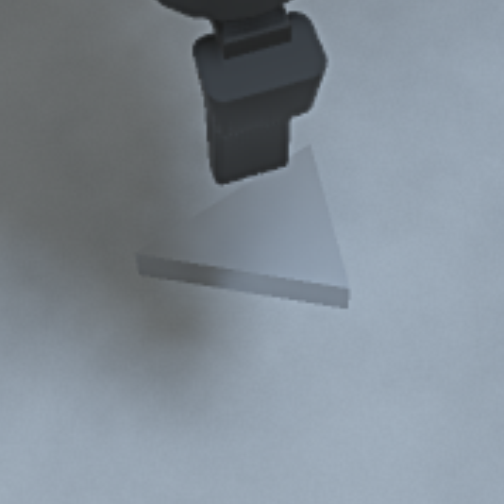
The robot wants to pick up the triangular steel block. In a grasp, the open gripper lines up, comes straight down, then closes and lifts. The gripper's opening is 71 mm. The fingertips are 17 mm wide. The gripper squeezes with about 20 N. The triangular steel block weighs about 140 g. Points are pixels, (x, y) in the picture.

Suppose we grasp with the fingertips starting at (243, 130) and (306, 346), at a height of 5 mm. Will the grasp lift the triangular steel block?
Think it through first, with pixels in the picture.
Way in: clear.
The fingers overlap it by 9 mm from their tips.
Width at the pads: 39 mm
Once gripped, the pads press on it about 25° from head-on.
Weight: about 140 g
Center of mass: (265, 238), 3 mm horizontally from the middle of where it's gripped
The pads can hold that.
Answer: Yes.
